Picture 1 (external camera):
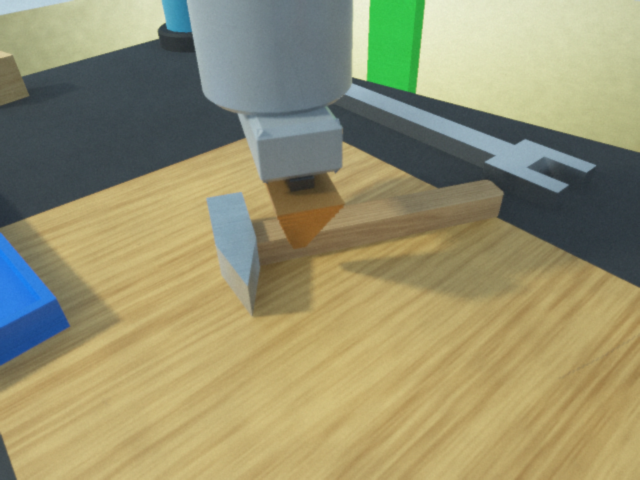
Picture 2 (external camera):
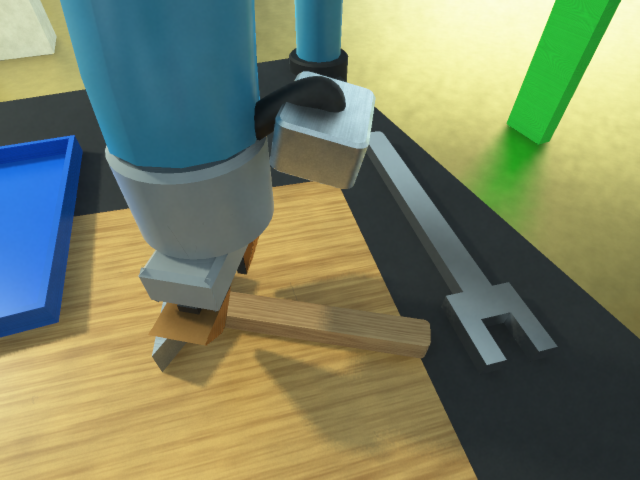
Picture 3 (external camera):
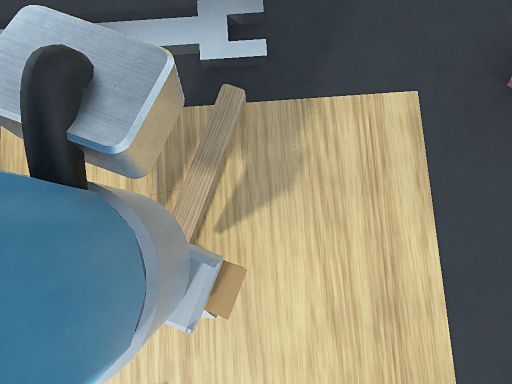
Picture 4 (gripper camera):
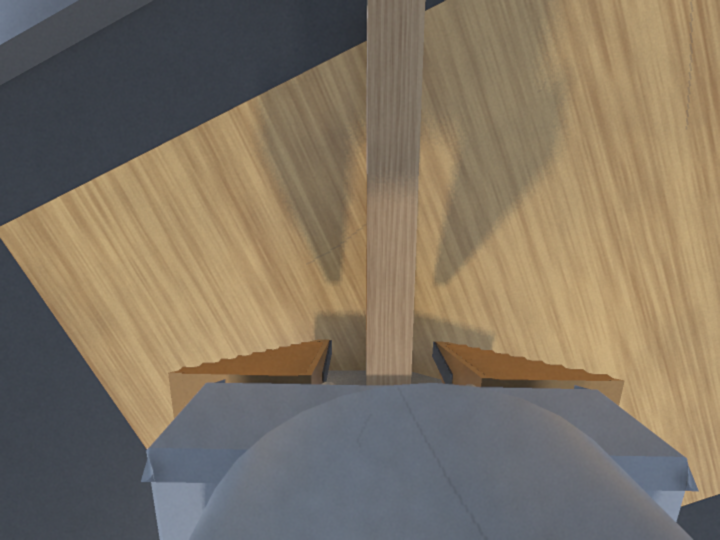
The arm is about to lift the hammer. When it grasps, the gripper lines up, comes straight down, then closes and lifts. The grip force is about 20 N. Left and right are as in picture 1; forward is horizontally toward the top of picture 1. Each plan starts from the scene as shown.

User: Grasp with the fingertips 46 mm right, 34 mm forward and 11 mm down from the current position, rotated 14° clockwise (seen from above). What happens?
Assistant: A finger hits the hammer on the way in.

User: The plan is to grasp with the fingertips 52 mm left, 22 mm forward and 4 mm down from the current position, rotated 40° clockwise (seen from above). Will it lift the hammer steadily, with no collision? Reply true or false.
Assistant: false

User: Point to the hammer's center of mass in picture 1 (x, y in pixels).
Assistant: [251, 239]

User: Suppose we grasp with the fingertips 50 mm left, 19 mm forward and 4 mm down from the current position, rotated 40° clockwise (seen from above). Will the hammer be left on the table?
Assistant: Yes.

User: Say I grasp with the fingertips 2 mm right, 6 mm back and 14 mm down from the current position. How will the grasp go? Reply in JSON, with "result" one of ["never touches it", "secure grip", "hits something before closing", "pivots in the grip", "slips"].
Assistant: {"result": "secure grip"}

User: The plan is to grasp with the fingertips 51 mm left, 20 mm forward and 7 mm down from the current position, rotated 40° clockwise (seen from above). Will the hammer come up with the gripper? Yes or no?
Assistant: No

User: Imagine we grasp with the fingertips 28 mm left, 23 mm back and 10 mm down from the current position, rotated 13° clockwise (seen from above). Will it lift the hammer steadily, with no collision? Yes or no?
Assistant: No

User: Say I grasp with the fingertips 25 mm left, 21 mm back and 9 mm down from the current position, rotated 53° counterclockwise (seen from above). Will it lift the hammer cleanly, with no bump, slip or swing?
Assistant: Yes.

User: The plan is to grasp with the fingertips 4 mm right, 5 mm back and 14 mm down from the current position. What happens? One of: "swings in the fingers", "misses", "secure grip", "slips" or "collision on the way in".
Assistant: secure grip

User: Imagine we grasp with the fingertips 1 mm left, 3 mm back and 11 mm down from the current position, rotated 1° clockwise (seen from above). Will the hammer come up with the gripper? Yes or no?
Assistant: Yes
